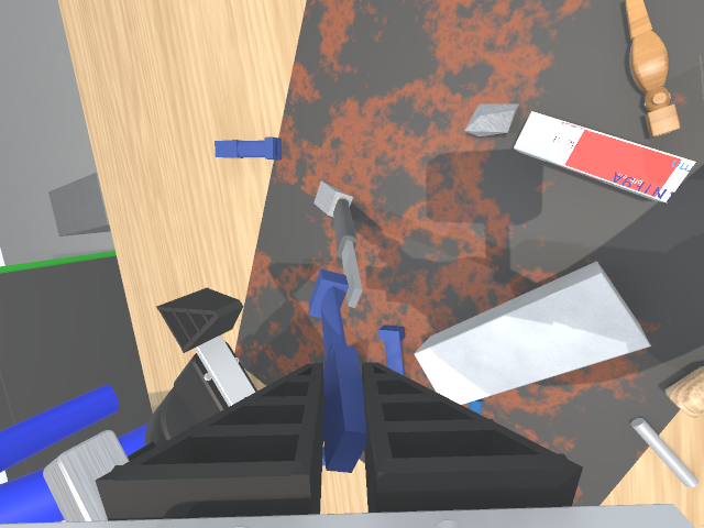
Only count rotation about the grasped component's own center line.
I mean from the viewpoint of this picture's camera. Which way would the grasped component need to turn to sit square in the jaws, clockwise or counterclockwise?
Counterclockwise
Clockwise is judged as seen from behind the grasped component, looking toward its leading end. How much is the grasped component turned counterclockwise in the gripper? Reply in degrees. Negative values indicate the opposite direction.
-19
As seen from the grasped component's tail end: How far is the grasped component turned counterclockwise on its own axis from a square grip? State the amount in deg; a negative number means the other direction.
-19
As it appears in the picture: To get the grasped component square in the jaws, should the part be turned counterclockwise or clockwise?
Counterclockwise
